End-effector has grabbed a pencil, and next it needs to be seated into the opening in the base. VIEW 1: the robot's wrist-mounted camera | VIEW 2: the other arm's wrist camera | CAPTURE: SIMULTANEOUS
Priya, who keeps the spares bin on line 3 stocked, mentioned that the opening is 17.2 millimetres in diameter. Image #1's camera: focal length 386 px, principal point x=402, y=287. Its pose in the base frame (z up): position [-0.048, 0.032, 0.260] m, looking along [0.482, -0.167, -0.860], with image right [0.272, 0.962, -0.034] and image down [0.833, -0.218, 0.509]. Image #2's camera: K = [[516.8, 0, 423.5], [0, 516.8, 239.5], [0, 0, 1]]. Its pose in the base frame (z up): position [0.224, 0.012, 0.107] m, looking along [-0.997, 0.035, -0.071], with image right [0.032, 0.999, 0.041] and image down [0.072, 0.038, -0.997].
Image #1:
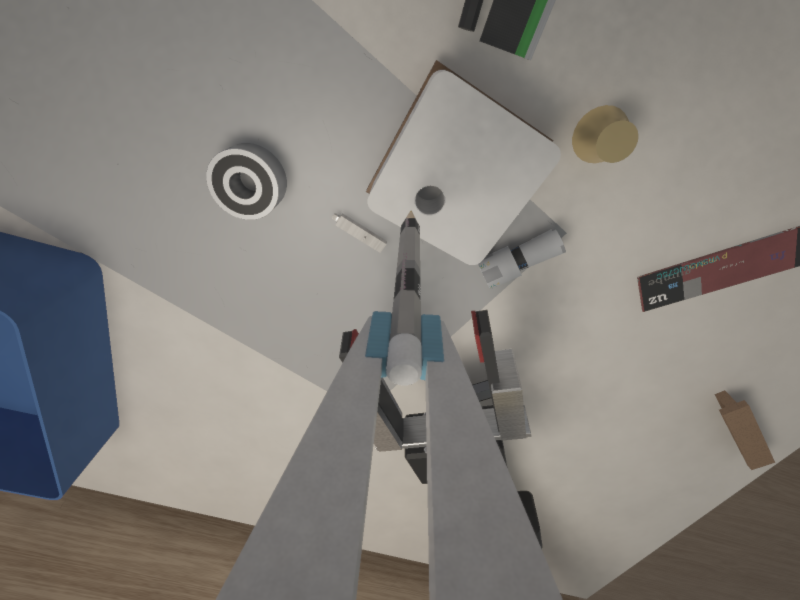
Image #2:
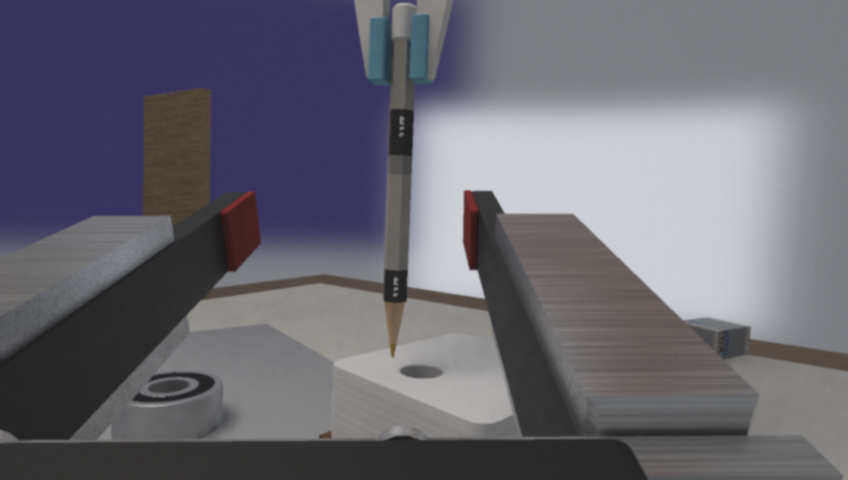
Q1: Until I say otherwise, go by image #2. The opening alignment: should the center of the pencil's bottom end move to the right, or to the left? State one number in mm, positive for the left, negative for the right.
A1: -11.7
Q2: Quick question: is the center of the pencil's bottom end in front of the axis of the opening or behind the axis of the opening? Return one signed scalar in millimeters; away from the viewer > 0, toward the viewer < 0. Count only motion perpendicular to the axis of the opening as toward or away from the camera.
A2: -1.5
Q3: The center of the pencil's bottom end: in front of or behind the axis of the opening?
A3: In front
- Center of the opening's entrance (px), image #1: x=429, y=200
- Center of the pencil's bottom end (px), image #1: x=411, y=211
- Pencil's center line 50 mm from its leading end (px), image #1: x=409, y=247
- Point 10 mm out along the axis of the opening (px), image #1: x=430, y=206
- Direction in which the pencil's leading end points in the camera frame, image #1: [0.03, -0.51, 0.86]
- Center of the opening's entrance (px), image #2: x=421, y=370
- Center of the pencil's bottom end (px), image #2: x=392, y=357
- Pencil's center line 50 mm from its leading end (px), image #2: x=397, y=230
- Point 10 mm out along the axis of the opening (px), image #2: x=422, y=346
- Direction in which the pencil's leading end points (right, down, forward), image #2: [-0.04, 1.00, 0.07]
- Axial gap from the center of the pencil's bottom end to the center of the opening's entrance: 5.6 mm
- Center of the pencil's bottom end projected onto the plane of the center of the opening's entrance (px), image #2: x=392, y=371
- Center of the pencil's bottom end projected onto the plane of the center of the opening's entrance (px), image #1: x=411, y=207
